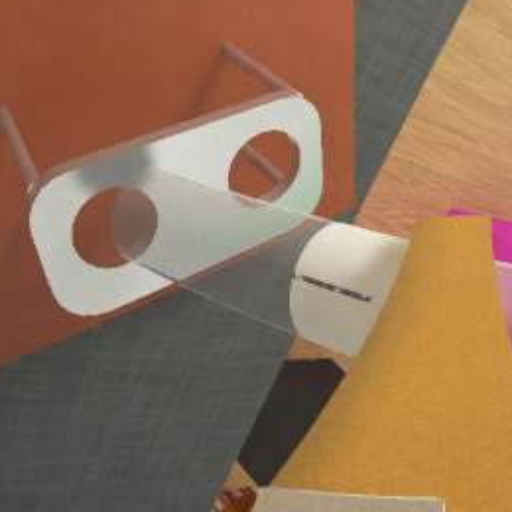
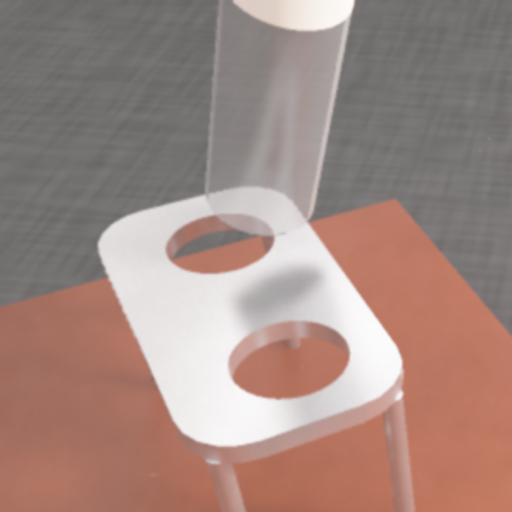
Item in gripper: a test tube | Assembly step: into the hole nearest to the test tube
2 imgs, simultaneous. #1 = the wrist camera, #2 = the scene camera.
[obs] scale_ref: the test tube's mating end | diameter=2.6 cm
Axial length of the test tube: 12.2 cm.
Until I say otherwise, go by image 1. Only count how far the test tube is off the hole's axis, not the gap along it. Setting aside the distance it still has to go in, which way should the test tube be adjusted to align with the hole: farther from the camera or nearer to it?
Farther
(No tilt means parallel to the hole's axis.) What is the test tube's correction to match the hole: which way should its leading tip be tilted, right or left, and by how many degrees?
Right, 20 degrees
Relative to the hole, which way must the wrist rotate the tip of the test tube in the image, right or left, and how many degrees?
Right, 20 degrees
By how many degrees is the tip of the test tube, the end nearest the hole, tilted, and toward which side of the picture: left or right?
20° to the left
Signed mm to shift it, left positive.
9.5 mm
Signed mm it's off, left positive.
-9.5 mm
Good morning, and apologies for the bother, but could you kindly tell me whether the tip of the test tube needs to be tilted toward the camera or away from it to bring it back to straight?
Toward
